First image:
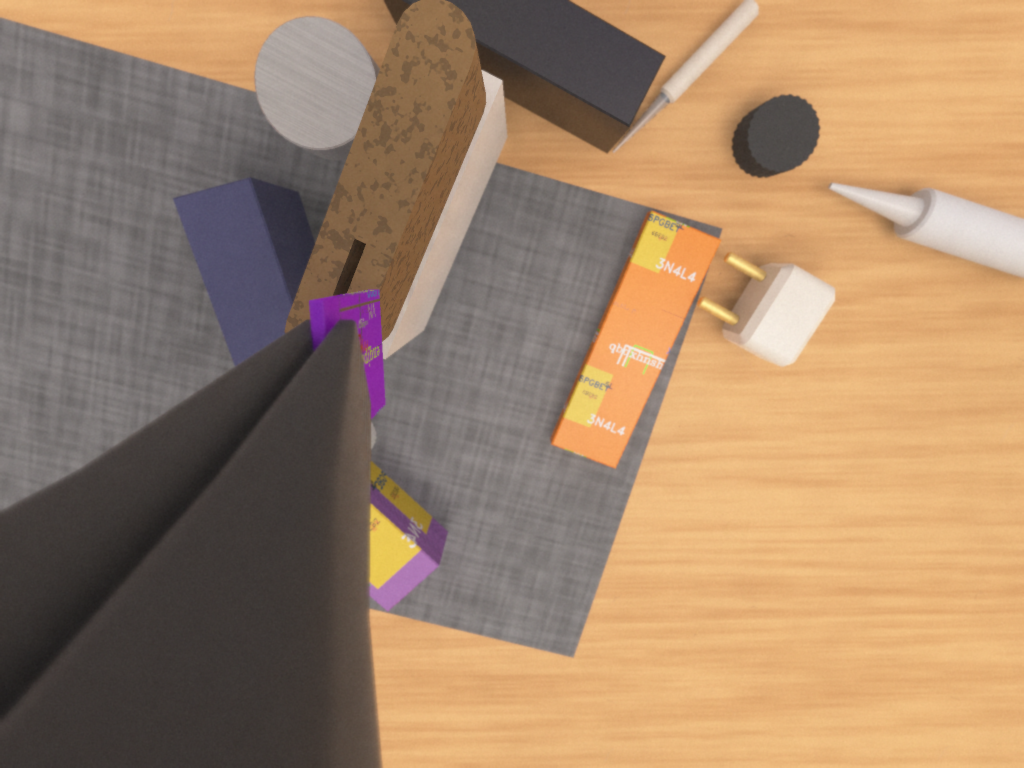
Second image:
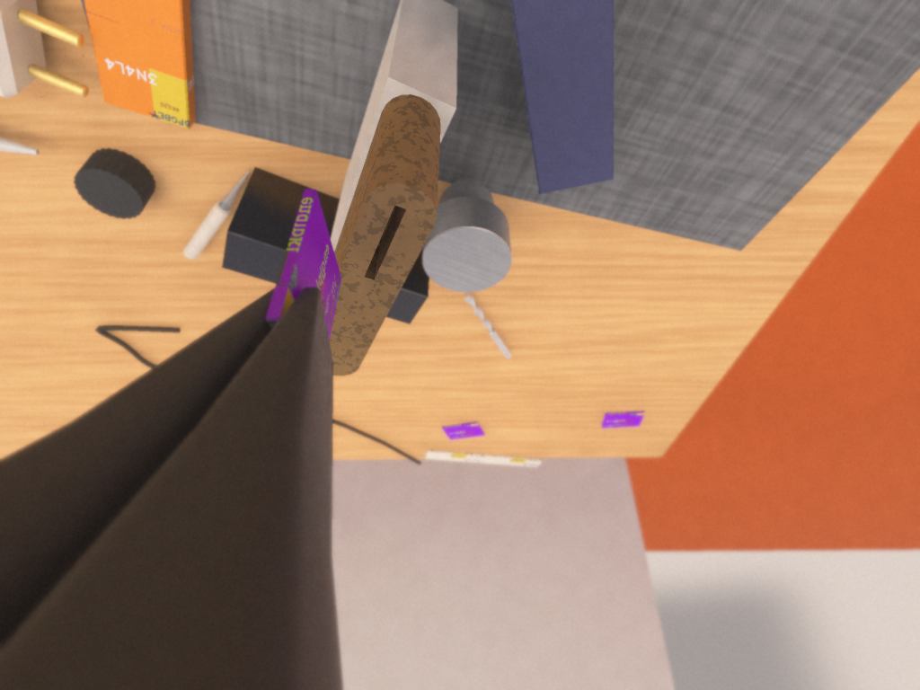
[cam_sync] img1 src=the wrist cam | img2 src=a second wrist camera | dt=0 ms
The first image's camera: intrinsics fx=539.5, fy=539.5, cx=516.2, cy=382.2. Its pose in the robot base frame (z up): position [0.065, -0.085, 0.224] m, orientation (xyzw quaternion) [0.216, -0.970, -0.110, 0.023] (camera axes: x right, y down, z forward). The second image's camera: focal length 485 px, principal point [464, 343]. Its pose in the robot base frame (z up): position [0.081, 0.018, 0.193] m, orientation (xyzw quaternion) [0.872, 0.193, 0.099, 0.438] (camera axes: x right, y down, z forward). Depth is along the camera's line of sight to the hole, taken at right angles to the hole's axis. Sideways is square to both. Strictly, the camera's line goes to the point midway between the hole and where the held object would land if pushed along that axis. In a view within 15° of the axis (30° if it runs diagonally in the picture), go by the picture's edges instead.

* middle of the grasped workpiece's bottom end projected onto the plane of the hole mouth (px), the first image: [388, 341]
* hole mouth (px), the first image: [340, 293]
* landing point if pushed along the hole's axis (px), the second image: [332, 209]
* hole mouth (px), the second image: [383, 245]
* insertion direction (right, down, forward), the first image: [0.00, -0.22, 0.97]
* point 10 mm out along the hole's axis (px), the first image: [324, 296]
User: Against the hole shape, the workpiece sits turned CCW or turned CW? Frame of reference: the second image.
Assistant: CCW
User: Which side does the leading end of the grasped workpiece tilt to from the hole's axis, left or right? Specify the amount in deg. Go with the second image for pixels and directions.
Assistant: 0 degrees
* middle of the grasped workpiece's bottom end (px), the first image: [377, 348]
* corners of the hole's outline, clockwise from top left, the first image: [354, 238], [366, 243], [325, 346], [314, 341]
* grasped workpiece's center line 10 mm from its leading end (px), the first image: [363, 356]
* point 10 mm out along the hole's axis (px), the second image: [379, 275]
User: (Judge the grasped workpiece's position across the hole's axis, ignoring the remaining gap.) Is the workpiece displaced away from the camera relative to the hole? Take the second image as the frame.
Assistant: No
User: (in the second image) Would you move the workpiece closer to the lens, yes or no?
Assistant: No
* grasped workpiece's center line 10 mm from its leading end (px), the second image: [317, 271]
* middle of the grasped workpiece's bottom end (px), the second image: [325, 237]
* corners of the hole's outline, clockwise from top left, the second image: [394, 205], [406, 209], [374, 280], [364, 276]
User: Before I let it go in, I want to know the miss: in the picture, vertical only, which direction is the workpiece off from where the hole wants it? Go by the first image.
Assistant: Down
